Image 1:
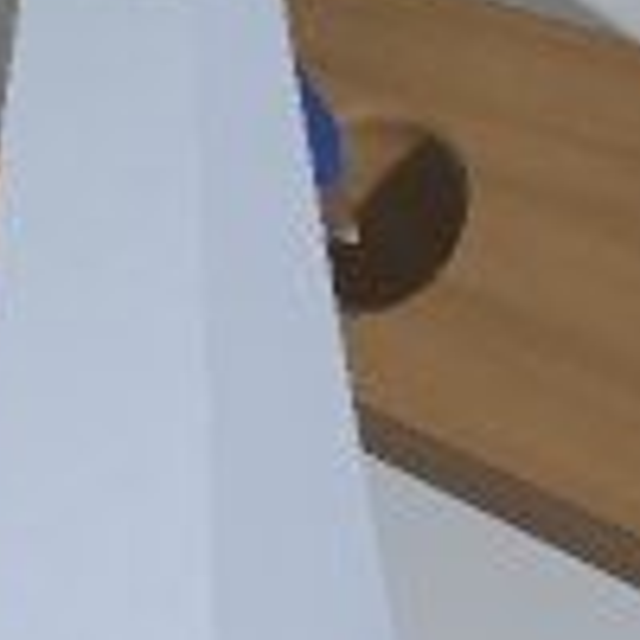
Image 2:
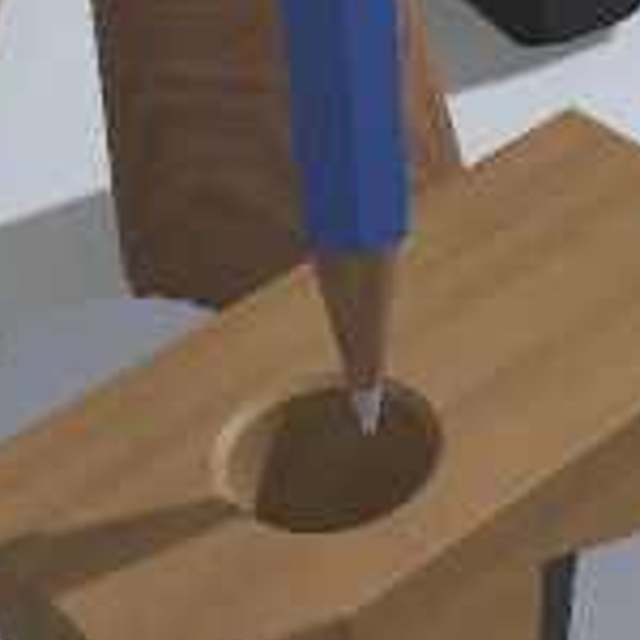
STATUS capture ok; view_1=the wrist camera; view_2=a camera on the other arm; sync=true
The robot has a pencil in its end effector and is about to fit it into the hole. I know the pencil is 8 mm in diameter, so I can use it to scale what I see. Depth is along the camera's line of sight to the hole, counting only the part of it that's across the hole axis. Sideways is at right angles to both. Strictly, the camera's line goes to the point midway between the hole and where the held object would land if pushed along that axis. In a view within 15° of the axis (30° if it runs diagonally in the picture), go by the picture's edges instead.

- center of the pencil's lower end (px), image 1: (353, 239)
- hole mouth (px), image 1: (365, 205)
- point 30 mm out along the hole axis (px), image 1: (188, 51)
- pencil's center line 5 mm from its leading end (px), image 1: (336, 215)
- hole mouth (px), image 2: (326, 449)
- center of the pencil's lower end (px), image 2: (368, 430)
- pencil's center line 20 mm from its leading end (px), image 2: (349, 180)
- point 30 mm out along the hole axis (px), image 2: (250, 103)
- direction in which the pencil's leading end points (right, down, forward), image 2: [0.00, 0.76, 0.65]
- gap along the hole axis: 2.8 mm
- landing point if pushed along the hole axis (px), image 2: (374, 457)
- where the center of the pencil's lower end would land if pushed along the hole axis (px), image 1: (368, 251)

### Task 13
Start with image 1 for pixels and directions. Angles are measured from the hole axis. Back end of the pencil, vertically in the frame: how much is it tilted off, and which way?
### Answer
6°, up

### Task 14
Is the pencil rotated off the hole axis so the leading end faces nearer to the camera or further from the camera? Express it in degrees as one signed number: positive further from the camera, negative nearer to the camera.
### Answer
7

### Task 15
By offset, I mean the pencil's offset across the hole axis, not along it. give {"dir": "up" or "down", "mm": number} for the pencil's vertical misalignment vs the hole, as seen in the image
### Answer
{"dir": "down", "mm": 2.7}

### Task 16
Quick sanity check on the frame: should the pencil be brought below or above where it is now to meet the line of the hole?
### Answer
Above

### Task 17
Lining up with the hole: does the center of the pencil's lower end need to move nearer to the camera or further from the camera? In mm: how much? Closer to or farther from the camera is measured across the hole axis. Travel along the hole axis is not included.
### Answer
2.8 mm further

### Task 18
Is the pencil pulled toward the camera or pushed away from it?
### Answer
pulled
